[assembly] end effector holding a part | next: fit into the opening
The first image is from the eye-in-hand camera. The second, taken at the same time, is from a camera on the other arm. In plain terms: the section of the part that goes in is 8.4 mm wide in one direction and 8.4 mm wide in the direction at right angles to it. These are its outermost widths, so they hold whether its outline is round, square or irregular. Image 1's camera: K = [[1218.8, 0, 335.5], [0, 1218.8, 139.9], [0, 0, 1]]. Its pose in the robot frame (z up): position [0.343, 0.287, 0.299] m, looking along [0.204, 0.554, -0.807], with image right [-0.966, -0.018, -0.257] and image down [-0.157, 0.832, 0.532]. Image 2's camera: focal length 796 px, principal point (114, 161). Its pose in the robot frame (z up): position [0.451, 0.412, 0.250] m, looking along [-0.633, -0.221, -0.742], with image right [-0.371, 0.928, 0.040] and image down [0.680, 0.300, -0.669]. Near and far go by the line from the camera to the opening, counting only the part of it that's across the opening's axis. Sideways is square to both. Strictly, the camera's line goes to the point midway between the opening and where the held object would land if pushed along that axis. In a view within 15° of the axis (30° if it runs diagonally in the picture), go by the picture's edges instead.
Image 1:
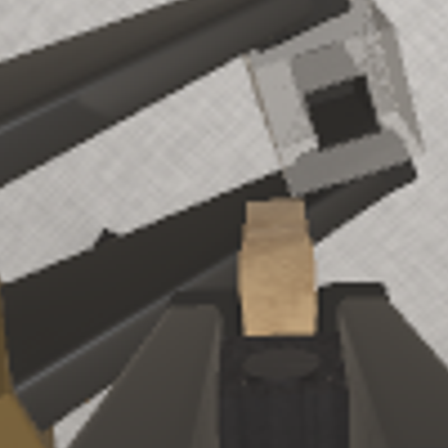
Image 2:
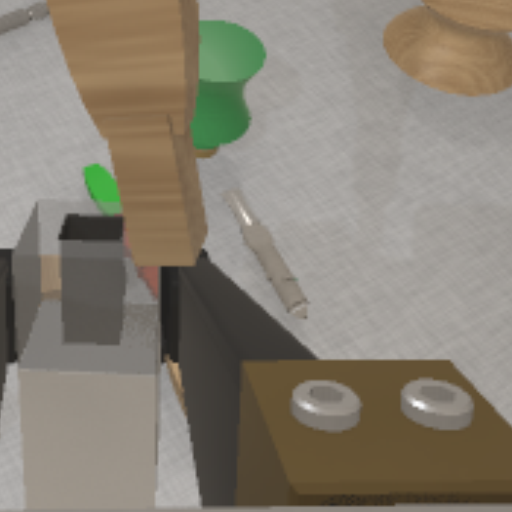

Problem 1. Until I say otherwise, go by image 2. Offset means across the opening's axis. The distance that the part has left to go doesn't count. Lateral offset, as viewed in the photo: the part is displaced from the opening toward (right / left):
Right
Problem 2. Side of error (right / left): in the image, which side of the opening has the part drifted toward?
Right
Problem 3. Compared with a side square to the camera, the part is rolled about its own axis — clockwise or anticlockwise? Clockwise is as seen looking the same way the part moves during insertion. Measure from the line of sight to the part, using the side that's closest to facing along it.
Clockwise
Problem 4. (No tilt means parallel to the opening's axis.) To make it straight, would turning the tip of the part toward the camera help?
Yes
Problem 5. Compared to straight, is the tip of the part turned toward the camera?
No
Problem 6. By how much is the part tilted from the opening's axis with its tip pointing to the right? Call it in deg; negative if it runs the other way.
11
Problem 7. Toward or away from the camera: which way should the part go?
Away from the camera
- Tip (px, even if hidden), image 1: (275, 226)
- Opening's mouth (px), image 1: (342, 113)
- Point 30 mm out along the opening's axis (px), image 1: (387, 193)
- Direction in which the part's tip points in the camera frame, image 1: [-0.06, -0.21, 0.97]
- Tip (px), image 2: (172, 250)
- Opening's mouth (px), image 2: (92, 227)
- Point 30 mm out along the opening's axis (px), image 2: (89, 38)
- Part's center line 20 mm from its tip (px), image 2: (146, 116)
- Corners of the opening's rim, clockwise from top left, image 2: (68, 214), (124, 216), (119, 241), (59, 238)
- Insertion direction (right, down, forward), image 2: [0.01, 0.94, 0.34]
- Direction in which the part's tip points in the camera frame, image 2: [0.19, 0.90, 0.39]
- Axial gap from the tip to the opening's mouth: 3.7 mm
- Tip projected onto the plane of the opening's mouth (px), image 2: (171, 274)
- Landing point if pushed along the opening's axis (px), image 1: (272, 216)
